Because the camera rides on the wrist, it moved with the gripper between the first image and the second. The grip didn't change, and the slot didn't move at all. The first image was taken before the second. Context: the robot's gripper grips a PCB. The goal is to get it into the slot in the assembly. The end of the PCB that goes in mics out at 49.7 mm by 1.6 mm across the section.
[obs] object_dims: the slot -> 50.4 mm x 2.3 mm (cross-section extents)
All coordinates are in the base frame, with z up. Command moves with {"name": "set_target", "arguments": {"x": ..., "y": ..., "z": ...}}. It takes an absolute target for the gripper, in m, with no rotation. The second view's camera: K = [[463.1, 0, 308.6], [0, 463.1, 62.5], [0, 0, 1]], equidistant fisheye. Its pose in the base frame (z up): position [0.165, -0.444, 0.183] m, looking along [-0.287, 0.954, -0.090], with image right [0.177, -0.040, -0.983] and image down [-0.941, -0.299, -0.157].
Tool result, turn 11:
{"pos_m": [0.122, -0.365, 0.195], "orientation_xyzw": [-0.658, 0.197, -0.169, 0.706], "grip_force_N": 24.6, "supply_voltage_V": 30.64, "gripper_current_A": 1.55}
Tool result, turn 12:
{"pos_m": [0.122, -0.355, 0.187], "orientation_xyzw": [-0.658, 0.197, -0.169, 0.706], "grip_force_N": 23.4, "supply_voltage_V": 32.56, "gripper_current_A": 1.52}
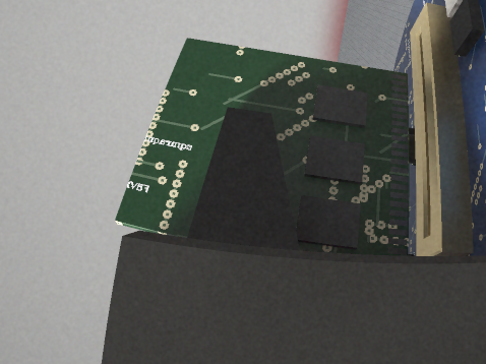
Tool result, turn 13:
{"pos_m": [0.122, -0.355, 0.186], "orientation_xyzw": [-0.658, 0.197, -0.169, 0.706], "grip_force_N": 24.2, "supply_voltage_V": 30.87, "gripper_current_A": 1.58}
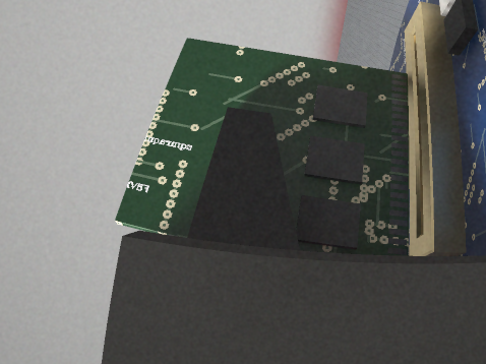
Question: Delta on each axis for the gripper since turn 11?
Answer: [0.000, 0.010, -0.009]
